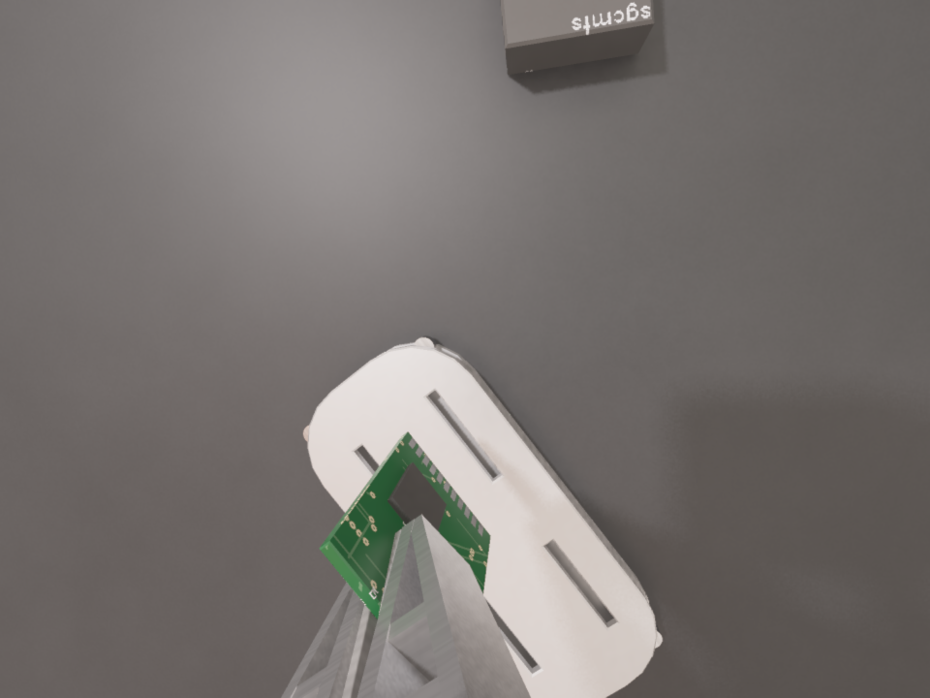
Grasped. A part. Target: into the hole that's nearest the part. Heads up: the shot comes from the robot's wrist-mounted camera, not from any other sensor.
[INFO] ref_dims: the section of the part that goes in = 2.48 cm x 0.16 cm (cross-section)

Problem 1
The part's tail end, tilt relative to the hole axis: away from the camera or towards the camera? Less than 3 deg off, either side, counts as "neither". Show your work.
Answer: If it were straight, the part would be seen about 24° from end-on
It's seen about 24° from end-on
Its tail end leans 24 - 24 = 0°
So: neither
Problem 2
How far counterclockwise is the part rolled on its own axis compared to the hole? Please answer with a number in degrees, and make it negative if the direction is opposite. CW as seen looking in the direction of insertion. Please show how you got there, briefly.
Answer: Across its tip, its midline runs from [404, 433] to [487, 537]
Matched to the hole, that would run from [404, 433] to [487, 537]
So it's rolled about 0°
So: 0
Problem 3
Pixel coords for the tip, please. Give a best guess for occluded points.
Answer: [446, 485]
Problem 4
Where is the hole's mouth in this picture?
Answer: [463, 436]
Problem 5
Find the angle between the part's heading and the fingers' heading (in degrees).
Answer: 10 deg
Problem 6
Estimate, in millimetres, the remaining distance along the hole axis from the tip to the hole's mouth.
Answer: 29.1 mm
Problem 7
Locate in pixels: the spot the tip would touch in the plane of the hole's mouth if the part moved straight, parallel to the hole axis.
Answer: [463, 436]
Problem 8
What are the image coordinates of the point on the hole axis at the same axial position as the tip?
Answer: [446, 485]
